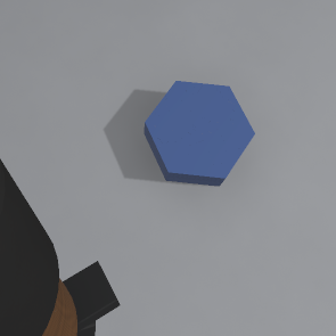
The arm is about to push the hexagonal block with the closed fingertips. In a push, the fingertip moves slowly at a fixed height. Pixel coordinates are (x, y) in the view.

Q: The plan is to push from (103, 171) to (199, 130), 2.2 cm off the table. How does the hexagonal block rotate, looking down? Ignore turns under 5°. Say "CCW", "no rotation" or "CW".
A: no rotation
